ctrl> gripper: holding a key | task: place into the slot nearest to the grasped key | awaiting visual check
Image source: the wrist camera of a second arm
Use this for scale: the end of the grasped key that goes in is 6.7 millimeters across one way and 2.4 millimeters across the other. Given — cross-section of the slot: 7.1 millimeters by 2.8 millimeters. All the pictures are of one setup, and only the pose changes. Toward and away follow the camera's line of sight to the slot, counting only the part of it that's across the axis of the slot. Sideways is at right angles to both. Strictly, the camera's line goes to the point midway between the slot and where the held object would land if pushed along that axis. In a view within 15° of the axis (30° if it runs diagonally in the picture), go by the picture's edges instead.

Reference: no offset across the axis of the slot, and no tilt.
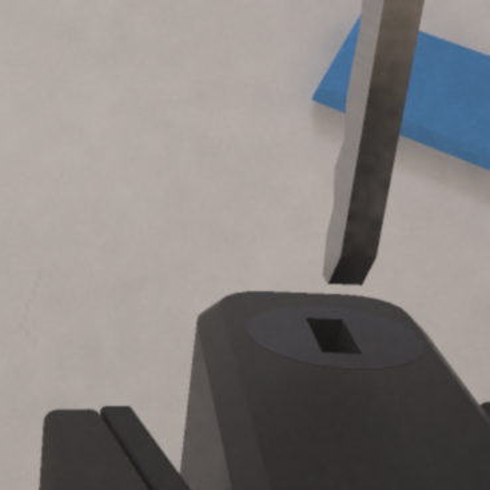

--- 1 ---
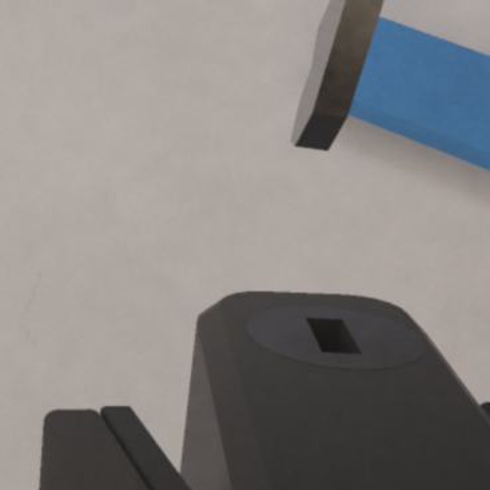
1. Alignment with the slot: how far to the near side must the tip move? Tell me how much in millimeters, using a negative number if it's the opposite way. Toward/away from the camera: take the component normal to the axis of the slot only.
2

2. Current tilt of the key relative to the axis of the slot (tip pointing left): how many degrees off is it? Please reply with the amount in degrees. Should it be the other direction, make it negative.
8

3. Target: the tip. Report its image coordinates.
[308, 145]

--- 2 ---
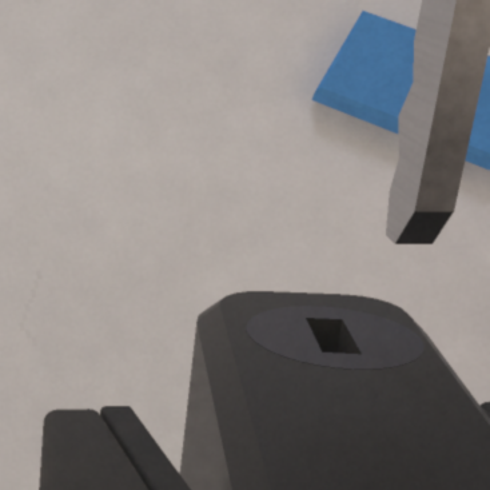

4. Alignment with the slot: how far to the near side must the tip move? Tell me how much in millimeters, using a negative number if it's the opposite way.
-4

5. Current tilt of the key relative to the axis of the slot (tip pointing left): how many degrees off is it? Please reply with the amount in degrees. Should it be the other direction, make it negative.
0

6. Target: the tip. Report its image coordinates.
[408, 239]

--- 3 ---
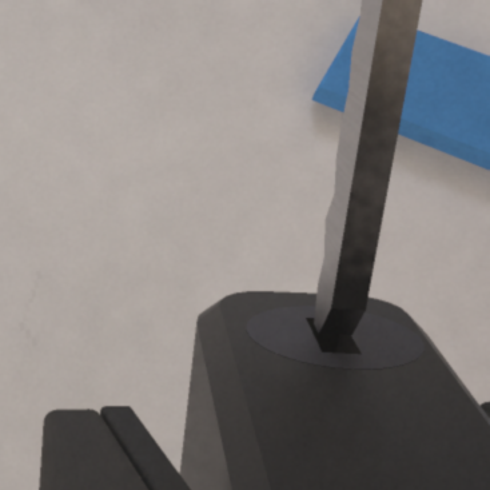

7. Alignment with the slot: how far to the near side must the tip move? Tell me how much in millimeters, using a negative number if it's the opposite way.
0

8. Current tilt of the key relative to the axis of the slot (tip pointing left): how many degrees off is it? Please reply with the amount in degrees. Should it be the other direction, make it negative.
0

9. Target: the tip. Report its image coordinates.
[332, 329]

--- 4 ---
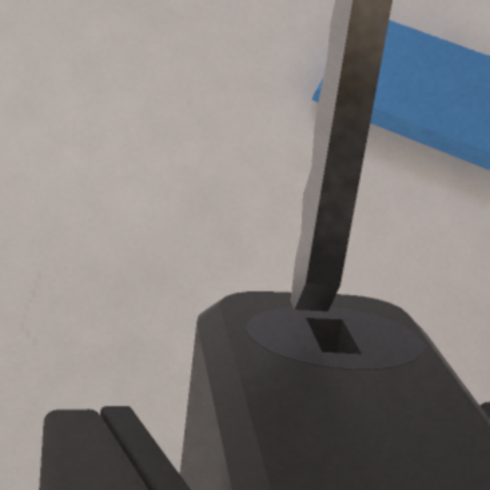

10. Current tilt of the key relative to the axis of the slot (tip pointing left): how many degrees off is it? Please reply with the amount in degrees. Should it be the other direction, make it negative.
0

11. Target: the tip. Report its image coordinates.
[309, 306]

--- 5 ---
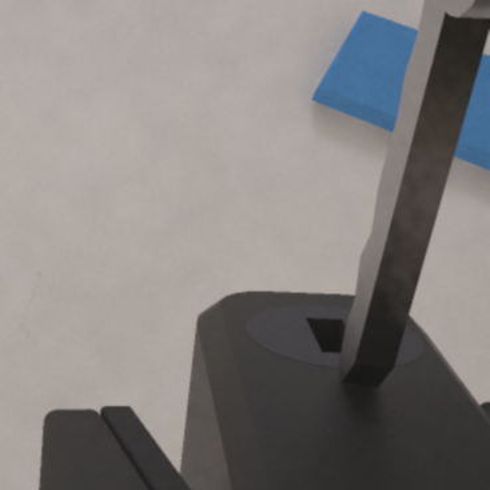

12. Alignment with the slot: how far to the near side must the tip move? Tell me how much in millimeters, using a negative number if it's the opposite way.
-8

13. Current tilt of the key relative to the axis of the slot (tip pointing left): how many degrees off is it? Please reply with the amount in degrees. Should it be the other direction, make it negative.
3

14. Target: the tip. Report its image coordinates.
[358, 377]

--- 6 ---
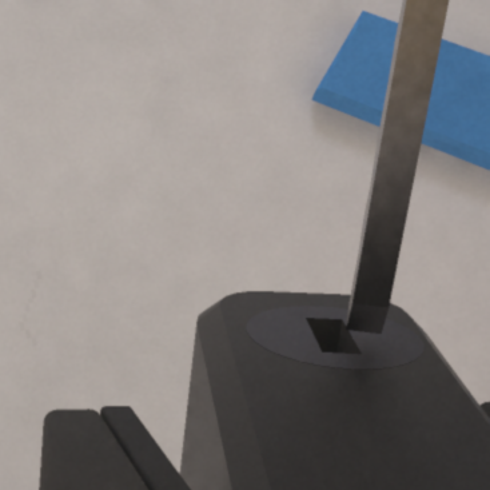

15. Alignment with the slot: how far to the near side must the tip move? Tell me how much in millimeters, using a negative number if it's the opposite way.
-1

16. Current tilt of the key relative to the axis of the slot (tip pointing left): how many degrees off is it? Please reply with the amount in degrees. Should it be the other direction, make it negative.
0

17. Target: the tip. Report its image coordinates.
[363, 327]

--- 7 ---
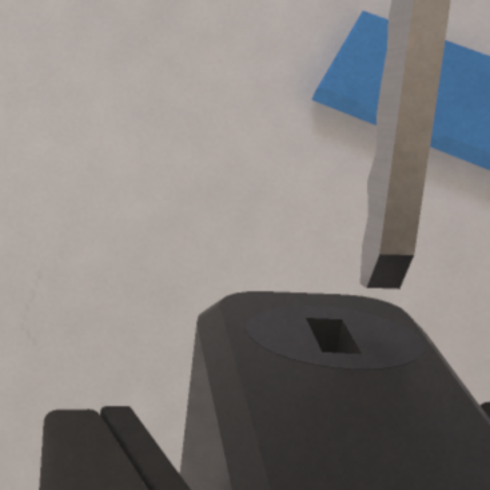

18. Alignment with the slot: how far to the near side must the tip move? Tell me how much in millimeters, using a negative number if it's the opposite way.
4

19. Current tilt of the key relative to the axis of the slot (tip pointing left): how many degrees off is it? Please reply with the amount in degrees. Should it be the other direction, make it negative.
-3

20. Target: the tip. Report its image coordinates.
[379, 286]
